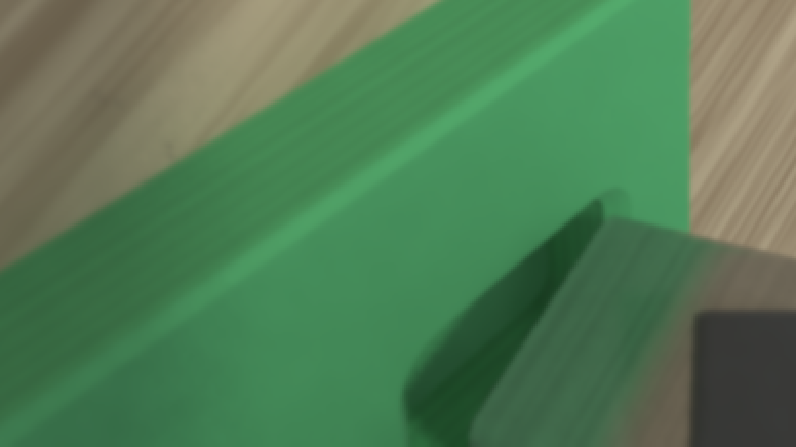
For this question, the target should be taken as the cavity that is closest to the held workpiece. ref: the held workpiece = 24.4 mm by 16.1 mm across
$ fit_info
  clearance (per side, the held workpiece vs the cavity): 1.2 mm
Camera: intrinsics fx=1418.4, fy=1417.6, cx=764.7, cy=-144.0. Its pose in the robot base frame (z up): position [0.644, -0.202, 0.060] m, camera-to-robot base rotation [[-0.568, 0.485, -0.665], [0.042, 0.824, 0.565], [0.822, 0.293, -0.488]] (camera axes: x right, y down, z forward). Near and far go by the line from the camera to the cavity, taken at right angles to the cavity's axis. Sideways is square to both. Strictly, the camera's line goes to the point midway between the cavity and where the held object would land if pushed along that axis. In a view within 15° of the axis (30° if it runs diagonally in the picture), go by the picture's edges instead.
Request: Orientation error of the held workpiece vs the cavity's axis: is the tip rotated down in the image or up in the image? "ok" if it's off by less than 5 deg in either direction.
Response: Down
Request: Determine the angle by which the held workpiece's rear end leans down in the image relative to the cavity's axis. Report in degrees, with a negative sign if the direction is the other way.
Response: -11
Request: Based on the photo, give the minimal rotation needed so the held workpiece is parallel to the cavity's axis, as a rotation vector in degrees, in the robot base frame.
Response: [-13, 6, 0]
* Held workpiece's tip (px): (570, 366)
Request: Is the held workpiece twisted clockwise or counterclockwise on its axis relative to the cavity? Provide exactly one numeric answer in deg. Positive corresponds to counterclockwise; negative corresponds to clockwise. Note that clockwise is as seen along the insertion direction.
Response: 15
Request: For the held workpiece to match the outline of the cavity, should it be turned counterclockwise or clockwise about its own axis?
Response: Clockwise
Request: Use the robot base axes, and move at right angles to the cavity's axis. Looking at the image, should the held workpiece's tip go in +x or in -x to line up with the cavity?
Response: -x
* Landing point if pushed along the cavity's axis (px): (516, 333)
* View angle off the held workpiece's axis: 54 deg
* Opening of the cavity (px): (529, 347)
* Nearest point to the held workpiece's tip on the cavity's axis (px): (581, 380)
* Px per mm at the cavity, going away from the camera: 5.2
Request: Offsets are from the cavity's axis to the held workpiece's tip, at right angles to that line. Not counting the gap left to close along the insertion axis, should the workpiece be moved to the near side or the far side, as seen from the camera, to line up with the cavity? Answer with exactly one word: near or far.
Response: far
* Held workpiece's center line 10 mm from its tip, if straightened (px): (656, 420)
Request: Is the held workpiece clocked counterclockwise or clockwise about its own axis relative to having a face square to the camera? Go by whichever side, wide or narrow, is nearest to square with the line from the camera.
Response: Clockwise
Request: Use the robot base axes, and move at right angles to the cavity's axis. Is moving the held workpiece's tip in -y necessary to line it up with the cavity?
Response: No
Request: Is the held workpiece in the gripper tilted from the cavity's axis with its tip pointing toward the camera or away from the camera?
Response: Away
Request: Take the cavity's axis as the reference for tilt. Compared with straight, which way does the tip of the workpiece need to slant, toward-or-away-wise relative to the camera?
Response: Toward the camera
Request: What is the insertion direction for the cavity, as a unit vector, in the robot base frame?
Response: [0.00, 0.00, -1.00]
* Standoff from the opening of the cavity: 6.5 mm
